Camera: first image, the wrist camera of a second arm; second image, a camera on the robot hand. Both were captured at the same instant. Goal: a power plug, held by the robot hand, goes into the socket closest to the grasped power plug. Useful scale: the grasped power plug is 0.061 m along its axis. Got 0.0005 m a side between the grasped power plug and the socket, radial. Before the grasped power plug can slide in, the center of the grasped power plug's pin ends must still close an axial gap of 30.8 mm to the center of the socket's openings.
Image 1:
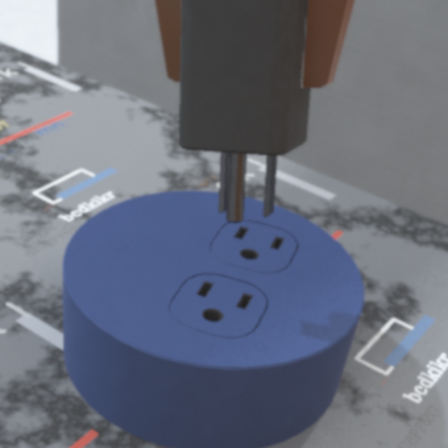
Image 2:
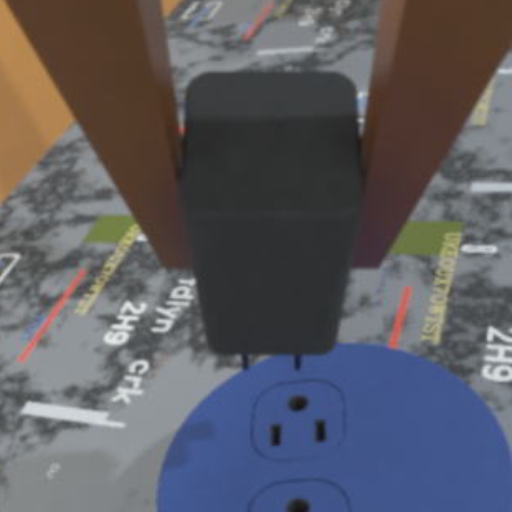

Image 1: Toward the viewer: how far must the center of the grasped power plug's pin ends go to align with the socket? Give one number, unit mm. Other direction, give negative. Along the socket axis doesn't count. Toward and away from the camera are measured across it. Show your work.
Image 1: tip at (240, 216), socket at (219, 304)
Image 2: tip at (271, 341), socket at (297, 418)
Let g be the gap along the axis, d the offset away from image 1's camera, and s the offset to the right in image 1
s ≈ 2.1 mm
In image 1 it looks 24.2 mm out along the axis: 0.8 g + 0.6 d = 24.2
In image 2 it looks 20.2 mm out along the axis: 0.65 g - 0.76 d - 0.05 s = 20.2
Solving: g = 30.6 mm, d = -0.5 mm
Answer: -0.5
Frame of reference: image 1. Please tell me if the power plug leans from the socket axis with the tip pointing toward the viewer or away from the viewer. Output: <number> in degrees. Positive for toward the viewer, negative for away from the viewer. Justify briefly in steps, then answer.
If it were straight, the power plug would be seen about 59° from end-on
It's seen about 77° from end-on
Its top leans 77 - 59 = 18° away from the viewer, so its tip points toward the viewer
Answer: 18
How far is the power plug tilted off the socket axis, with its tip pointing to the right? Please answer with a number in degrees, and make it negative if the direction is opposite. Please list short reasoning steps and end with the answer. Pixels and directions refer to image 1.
Tip at (240, 216)
50 mm back along its center line: (251, 15)
If it were straight, that would be at (271, 27)
The difference has a component of 22.8 px to the left
At about 4.21 px/mm, that's 22.8 / 4.21 = 5.4 mm
Its top leans asin(5.4 / 50) = 6° that way, so its tip points to the right
Answer: 6
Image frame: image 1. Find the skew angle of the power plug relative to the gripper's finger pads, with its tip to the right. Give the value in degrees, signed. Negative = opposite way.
0
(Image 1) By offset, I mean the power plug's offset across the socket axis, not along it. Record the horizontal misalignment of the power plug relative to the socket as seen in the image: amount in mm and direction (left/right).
2.1 mm right
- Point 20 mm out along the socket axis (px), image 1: (228, 247)
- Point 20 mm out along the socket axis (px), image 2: (286, 370)
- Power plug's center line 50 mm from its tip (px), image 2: (271, 191)
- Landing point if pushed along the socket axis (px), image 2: (290, 419)
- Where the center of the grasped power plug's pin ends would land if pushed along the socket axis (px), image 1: (226, 306)
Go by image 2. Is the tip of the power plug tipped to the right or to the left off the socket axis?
Left
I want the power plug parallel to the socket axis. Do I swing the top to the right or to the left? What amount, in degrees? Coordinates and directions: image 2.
Left, 7 degrees
